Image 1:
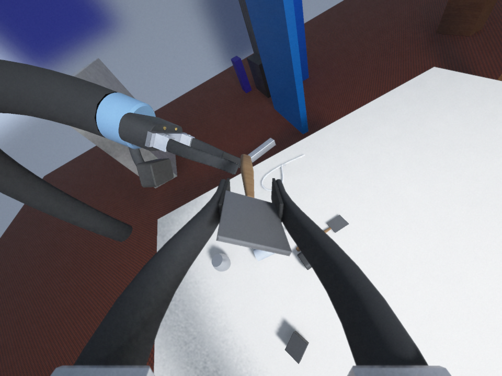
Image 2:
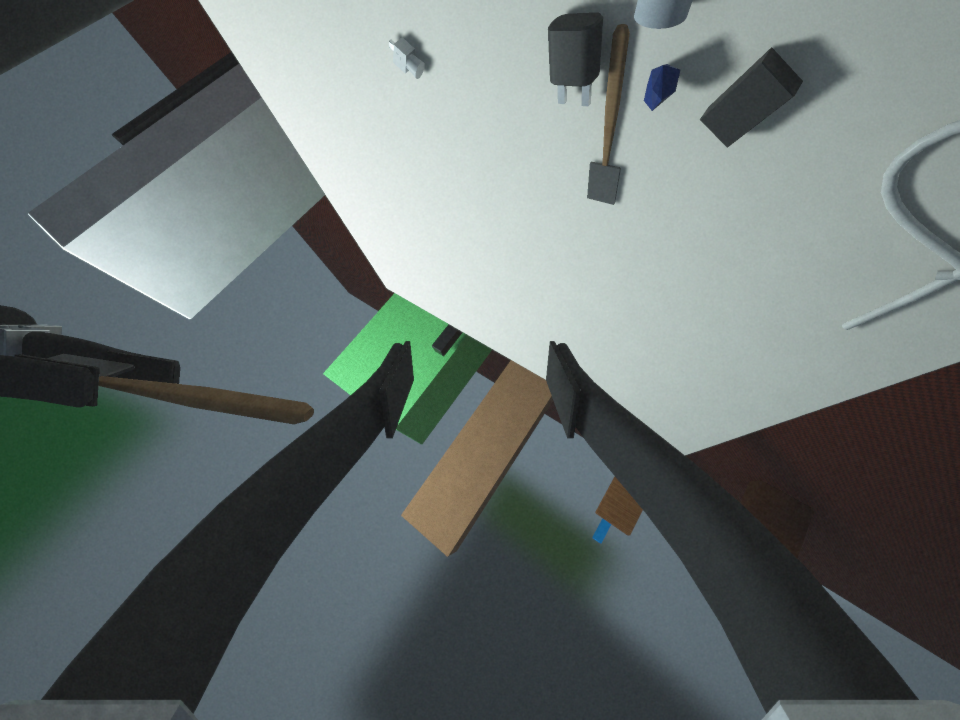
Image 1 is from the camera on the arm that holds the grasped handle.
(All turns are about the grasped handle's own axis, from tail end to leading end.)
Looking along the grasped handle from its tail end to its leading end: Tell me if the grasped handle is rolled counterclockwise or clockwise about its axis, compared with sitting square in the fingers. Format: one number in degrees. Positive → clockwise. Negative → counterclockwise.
18
